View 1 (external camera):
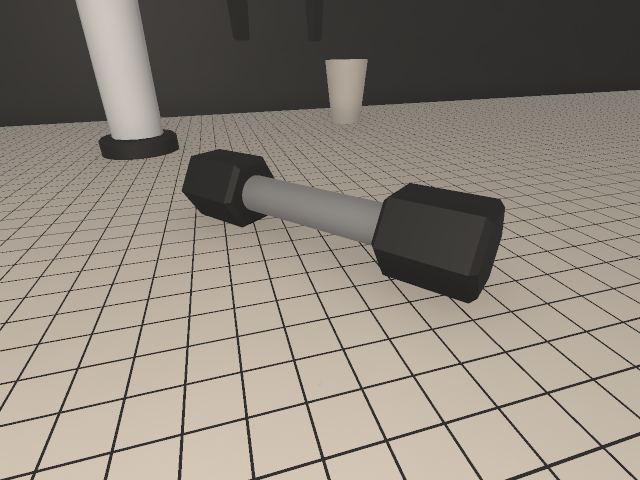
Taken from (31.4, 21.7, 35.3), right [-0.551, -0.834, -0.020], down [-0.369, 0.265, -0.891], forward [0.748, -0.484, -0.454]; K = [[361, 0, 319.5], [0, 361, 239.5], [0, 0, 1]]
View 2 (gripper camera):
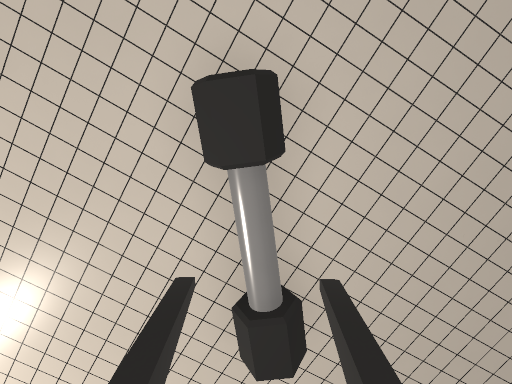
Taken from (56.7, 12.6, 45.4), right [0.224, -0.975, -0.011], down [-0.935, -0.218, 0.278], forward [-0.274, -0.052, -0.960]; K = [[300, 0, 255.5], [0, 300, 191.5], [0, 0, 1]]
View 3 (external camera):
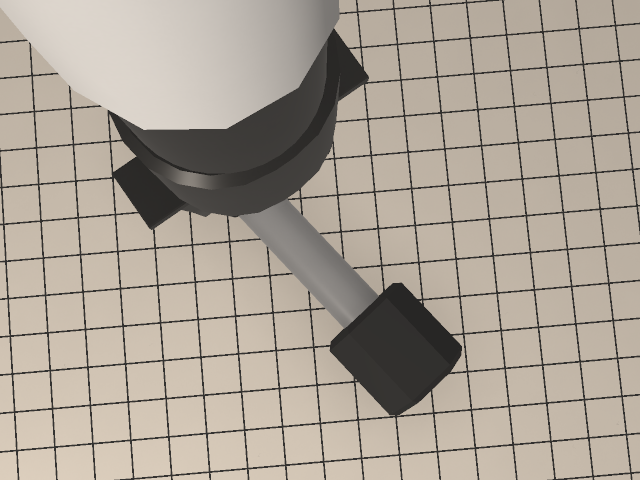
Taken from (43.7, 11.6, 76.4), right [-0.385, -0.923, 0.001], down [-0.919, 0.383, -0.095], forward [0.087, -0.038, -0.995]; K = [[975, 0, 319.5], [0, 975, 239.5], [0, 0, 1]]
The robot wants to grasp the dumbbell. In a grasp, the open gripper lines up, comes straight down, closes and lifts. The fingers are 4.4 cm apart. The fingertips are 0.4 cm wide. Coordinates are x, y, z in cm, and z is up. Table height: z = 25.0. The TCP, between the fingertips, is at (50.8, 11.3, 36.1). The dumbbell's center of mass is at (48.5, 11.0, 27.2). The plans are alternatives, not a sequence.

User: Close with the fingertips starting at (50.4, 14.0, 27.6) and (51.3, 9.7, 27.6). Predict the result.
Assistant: It slips out of the fingers as they lift.

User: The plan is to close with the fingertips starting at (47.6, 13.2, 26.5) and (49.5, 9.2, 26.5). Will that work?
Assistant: Yes.

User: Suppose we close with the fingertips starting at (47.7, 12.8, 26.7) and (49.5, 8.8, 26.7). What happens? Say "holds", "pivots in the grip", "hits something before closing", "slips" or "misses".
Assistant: holds
